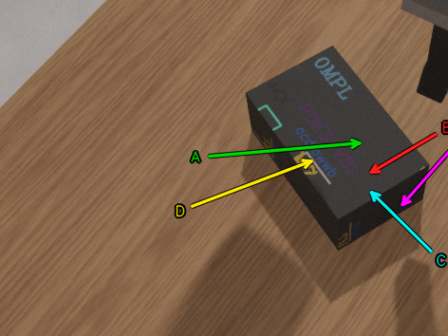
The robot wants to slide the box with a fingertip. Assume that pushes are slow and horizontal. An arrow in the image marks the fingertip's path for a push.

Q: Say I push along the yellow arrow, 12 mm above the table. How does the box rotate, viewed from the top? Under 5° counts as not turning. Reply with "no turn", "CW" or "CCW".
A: no turn
